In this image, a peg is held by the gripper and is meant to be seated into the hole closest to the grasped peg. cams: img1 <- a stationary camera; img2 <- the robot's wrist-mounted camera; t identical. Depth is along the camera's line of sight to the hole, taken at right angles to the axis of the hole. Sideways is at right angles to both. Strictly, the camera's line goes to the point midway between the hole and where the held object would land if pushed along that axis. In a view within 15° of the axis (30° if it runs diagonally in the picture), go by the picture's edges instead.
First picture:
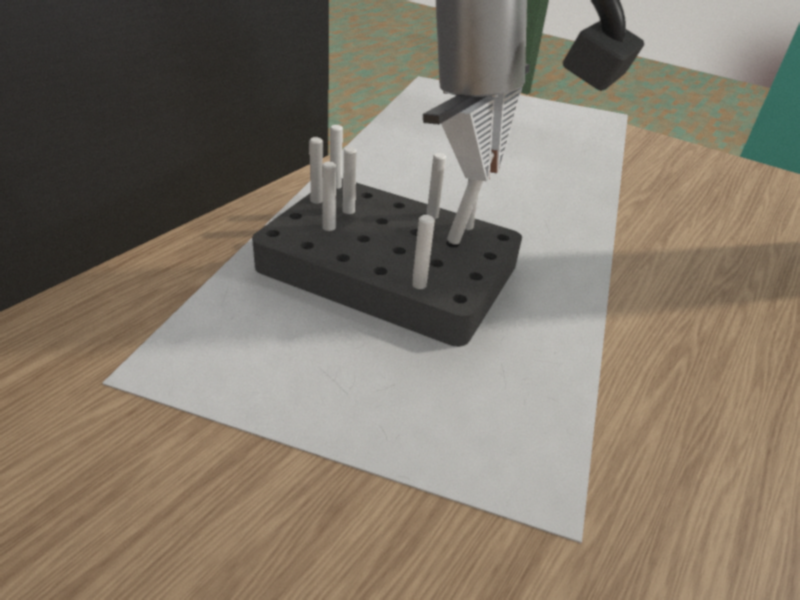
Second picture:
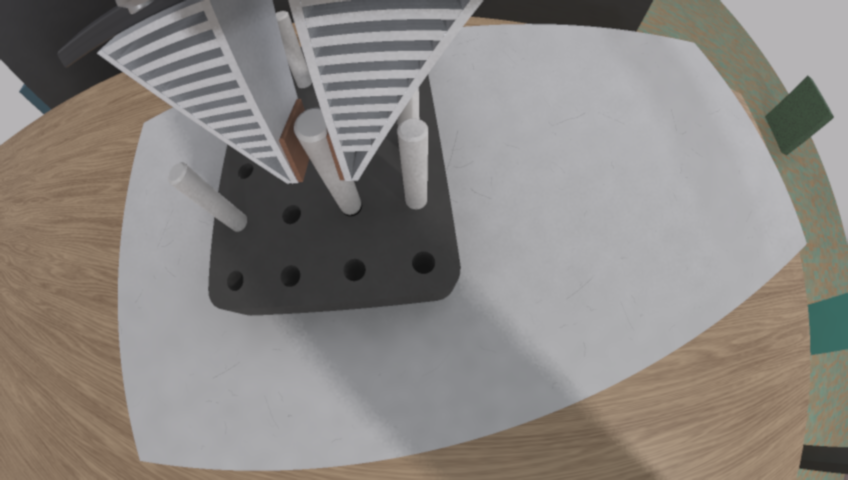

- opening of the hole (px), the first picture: [452, 244]
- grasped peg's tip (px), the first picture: [453, 241]
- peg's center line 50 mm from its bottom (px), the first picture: [474, 185]
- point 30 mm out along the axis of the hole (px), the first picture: [457, 210]
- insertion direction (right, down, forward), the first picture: [-0.07, 0.79, 0.61]
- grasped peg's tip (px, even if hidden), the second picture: [350, 204]
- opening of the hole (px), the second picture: [351, 206]
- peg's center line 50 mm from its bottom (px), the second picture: [331, 163]
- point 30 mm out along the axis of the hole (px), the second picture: [336, 175]
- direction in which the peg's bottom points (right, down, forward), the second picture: [-0.09, 0.16, 0.98]
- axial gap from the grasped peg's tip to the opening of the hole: 2.5 mm
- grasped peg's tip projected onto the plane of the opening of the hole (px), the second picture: [351, 206]
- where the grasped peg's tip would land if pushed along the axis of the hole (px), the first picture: [452, 244]
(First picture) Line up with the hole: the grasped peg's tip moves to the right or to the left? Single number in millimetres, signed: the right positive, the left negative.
0.0
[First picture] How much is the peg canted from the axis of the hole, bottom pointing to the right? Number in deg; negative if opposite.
-11
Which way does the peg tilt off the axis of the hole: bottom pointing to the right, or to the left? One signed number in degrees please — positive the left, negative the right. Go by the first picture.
11
